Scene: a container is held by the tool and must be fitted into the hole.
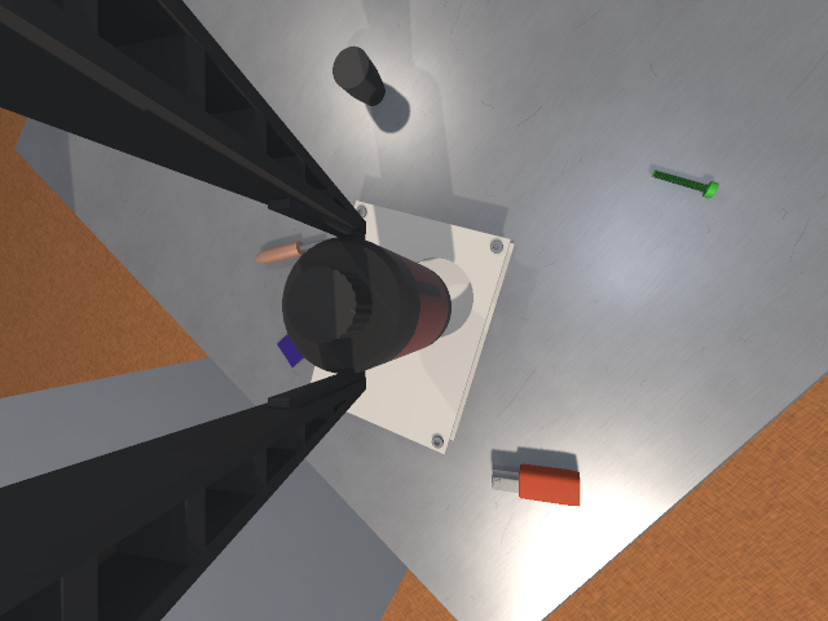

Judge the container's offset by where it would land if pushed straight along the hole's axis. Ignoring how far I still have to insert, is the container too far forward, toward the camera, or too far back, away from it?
It's too far back.
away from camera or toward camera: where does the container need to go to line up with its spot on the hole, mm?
toward camera, 3.9 mm
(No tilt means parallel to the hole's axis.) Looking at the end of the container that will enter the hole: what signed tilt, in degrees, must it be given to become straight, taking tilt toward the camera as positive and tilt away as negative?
5°
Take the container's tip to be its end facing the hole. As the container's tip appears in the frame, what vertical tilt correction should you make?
Tip tilted up
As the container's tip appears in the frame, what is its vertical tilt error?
Tip tilted down
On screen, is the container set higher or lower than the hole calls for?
lower
